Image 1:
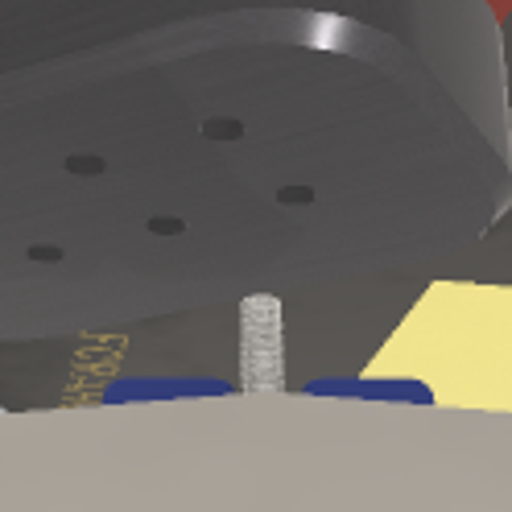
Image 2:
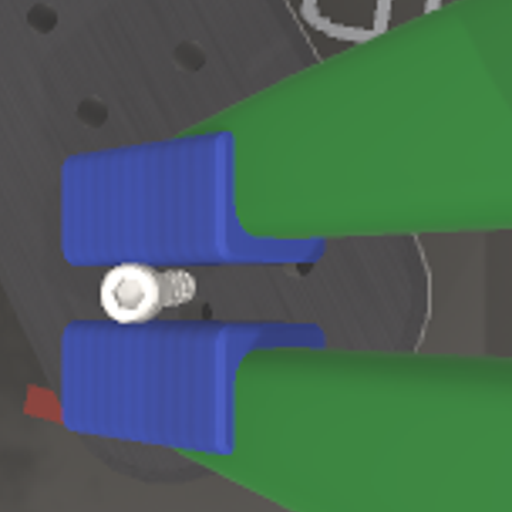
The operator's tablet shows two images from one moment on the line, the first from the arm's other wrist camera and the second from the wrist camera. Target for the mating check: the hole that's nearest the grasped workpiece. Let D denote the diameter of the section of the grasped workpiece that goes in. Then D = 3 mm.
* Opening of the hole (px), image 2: (195, 314)
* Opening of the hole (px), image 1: (295, 195)
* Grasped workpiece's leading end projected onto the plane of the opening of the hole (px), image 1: (260, 192)
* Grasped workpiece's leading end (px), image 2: (179, 286)
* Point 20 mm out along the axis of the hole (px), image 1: (298, 457)
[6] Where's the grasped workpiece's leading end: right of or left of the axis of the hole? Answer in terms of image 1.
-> Left
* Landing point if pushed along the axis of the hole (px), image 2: (199, 287)
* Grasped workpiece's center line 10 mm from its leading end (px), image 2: (154, 290)
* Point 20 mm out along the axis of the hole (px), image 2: (145, 317)
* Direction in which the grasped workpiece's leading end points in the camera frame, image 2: [0.40, -0.03, 0.92]
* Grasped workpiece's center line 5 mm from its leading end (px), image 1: (262, 368)
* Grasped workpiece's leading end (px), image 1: (260, 302)
